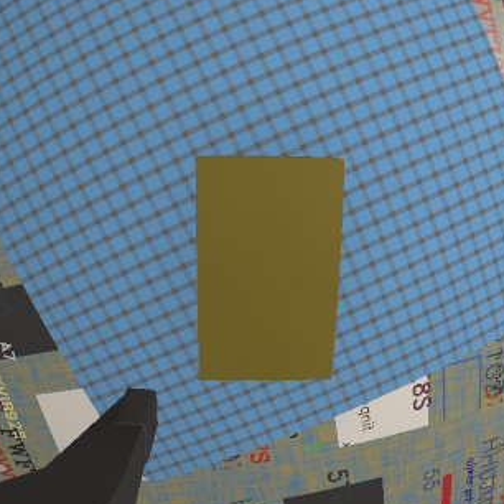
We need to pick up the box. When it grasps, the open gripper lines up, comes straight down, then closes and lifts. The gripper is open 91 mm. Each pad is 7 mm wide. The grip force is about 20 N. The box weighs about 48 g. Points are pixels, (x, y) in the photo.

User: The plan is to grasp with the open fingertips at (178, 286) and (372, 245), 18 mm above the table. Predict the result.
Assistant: It's held firmly, and lifts cleanly.
